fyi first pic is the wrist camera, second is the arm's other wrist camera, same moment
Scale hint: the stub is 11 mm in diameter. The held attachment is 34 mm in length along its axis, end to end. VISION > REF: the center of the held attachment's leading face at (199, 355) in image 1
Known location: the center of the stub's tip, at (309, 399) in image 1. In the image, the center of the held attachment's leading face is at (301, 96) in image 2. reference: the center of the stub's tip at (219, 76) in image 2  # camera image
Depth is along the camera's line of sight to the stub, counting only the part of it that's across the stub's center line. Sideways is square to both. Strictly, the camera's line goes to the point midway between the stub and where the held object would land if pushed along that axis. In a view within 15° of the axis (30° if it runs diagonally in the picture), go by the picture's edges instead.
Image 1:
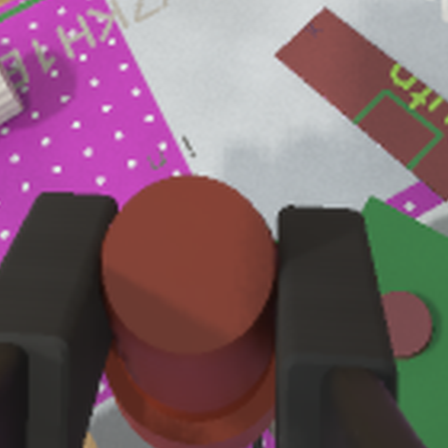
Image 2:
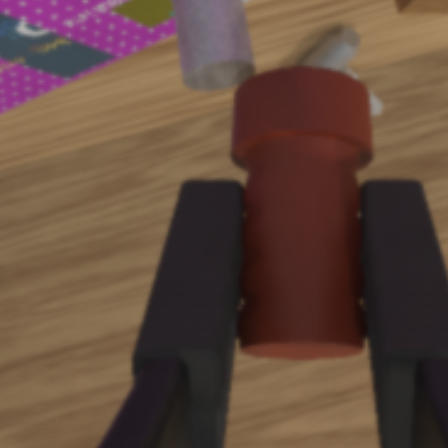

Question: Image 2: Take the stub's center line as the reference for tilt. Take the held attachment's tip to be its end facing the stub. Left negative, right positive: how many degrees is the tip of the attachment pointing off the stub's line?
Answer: 12°

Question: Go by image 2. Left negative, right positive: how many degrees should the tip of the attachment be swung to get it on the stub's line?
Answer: -12°

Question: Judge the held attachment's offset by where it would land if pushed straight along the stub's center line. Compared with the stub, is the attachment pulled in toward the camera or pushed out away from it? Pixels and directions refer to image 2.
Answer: Pushed out

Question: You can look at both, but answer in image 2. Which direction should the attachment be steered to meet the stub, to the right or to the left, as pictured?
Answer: It should be steered to the left.

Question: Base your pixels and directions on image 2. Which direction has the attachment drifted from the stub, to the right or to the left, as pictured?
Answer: It has drifted to the right.

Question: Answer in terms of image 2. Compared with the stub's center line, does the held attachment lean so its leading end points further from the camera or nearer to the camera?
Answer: further

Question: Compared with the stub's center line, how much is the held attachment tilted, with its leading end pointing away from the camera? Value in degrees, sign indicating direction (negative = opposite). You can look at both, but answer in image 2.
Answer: 5
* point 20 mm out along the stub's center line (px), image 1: (275, 333)
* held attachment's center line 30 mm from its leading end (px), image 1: (189, 273)
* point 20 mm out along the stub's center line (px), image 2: (241, 213)
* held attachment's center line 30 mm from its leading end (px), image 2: (301, 316)
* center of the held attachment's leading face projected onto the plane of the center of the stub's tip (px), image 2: (295, 68)
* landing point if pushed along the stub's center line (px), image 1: (208, 369)
